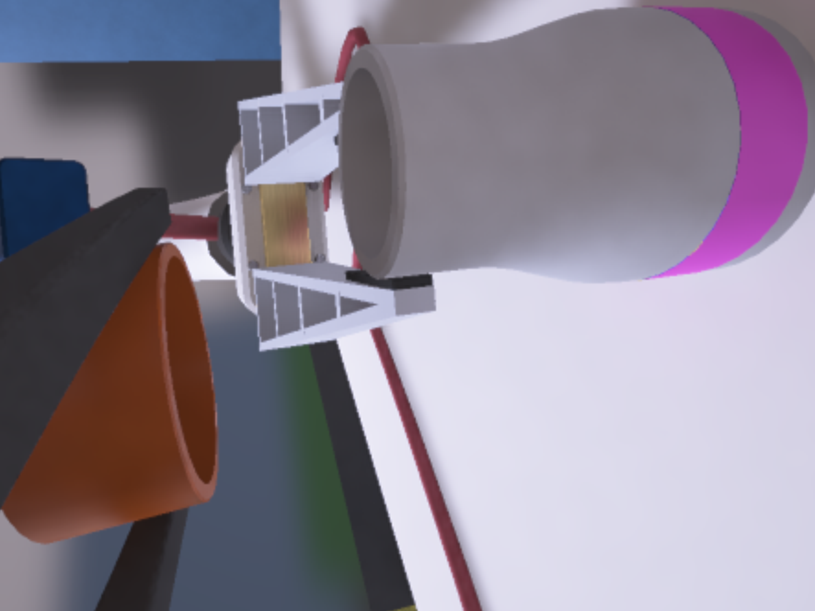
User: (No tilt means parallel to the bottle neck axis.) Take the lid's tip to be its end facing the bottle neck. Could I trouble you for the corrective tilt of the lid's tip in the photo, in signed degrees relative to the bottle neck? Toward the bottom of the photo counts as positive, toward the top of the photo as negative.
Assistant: +5°

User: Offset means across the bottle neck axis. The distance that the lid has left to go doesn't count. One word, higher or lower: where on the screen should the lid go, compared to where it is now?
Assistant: higher

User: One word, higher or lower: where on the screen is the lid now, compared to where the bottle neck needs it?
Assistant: lower

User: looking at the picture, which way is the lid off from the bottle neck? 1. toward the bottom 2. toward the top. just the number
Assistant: 1

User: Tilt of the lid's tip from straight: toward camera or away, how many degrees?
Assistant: Toward, 3°

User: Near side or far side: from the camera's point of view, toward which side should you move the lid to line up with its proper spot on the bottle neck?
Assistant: Near side
